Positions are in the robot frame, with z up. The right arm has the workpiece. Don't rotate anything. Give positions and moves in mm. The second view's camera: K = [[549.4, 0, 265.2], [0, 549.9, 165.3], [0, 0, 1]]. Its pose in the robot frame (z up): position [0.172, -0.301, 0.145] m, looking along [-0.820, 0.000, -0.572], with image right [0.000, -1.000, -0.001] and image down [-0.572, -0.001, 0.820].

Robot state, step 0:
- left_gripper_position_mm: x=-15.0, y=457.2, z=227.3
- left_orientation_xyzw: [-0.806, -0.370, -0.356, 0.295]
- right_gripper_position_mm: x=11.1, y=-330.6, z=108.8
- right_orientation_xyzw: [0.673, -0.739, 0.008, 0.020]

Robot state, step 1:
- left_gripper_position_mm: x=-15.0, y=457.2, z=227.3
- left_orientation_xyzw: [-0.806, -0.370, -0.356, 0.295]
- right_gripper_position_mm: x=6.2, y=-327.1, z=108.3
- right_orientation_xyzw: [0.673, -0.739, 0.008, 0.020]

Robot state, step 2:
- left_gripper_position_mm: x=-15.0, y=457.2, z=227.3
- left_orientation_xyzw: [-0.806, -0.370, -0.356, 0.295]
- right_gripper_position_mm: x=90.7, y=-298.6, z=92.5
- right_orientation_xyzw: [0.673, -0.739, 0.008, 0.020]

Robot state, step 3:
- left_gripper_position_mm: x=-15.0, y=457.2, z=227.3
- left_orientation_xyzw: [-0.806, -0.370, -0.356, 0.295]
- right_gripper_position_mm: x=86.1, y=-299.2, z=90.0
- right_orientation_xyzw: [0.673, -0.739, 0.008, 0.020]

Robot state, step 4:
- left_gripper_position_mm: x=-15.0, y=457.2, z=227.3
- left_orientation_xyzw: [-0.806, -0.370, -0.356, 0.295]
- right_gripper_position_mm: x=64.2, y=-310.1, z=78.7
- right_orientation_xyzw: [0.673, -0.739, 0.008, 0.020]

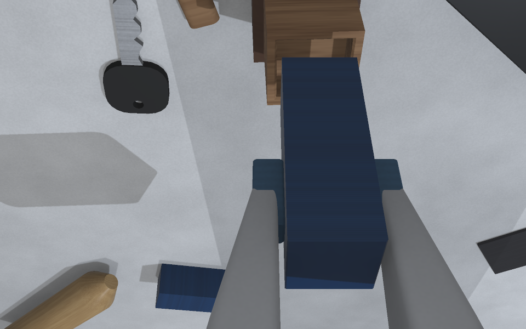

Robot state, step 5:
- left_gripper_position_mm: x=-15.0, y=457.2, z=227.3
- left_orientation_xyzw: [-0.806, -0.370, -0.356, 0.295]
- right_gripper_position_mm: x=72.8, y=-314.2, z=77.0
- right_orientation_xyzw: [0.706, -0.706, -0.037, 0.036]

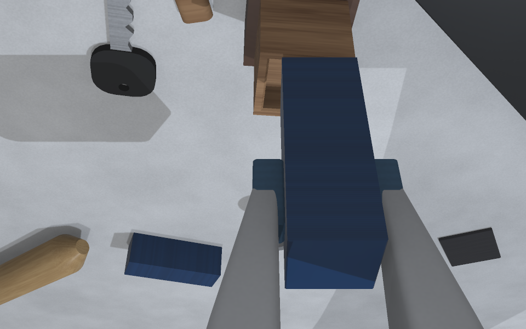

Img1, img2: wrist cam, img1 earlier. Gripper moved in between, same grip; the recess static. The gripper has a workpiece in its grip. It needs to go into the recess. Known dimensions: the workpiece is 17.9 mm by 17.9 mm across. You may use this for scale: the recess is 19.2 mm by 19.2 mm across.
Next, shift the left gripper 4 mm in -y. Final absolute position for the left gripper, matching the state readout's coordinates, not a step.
x=-15.0, y=453.2, z=227.3

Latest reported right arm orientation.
[0.706, -0.706, -0.037, 0.036]
